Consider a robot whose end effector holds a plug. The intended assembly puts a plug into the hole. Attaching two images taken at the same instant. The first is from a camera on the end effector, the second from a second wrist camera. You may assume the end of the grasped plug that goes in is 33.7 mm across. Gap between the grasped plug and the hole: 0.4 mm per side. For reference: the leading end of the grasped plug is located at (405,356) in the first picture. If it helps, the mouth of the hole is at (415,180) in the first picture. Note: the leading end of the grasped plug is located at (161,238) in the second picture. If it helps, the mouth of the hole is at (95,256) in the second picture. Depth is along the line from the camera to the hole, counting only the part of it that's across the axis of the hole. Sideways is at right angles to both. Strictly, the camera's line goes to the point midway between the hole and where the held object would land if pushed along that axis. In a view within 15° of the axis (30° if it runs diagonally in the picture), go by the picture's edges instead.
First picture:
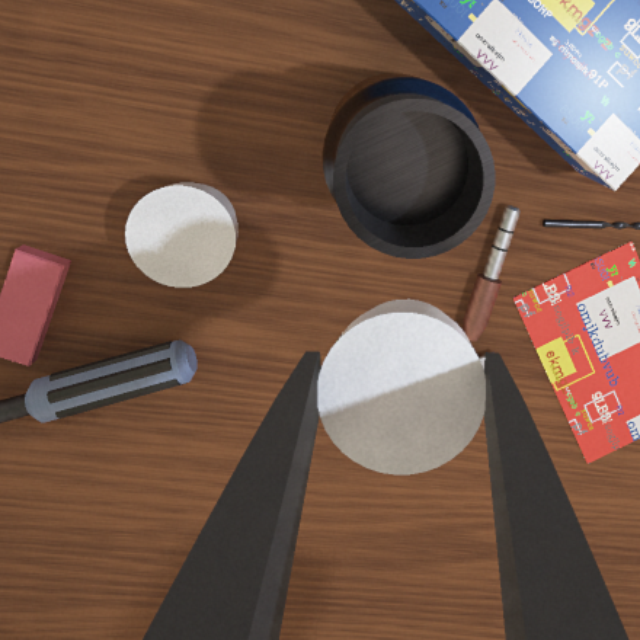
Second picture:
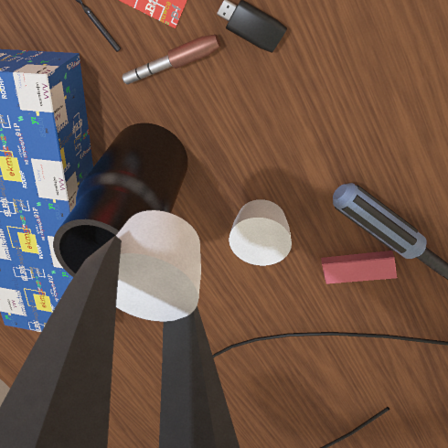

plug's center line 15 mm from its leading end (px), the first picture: (403,380)
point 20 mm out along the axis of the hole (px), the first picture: (423,196)
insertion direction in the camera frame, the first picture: [-0.14, -0.21, 0.97]
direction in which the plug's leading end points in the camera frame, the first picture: [-0.04, -0.13, 0.99]
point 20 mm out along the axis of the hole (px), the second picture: (77,289)
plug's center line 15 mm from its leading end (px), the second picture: (151,270)
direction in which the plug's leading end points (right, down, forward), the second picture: [0.22, -0.62, 0.75]
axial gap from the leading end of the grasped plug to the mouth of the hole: 1.14 cm
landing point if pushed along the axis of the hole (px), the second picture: (168,220)
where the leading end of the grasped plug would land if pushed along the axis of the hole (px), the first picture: (401,338)
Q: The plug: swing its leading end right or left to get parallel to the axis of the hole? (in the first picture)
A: left
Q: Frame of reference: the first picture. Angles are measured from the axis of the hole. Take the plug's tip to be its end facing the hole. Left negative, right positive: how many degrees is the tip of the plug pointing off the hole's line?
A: 4°
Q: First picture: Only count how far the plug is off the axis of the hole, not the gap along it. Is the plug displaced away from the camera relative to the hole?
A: Yes
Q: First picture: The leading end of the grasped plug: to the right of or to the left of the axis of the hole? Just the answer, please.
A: left
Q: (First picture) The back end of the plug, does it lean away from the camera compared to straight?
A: No
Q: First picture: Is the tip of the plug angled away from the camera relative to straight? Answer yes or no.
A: yes
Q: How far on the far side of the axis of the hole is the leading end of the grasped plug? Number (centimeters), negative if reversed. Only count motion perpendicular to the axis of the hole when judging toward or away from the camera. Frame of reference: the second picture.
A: -3.59
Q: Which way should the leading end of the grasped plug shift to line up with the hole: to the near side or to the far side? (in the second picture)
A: far side
